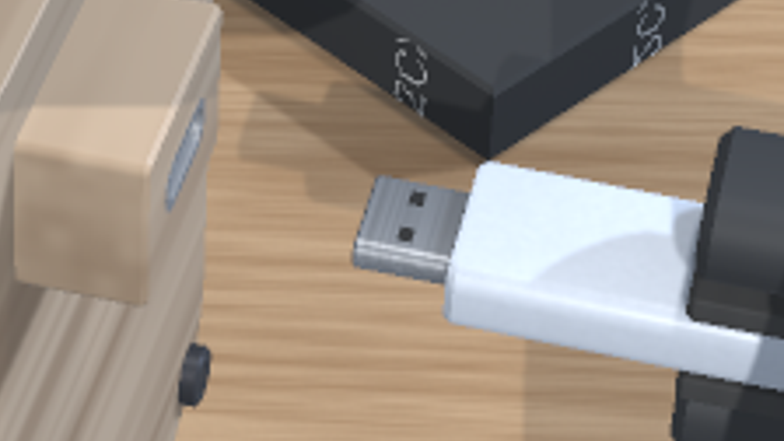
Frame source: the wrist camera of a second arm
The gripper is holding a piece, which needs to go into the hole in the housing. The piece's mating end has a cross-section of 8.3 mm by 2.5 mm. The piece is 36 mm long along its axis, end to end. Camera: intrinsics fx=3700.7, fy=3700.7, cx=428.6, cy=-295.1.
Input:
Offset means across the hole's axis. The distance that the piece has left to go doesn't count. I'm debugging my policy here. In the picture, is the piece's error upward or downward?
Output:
Downward
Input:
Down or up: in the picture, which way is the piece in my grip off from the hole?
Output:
down
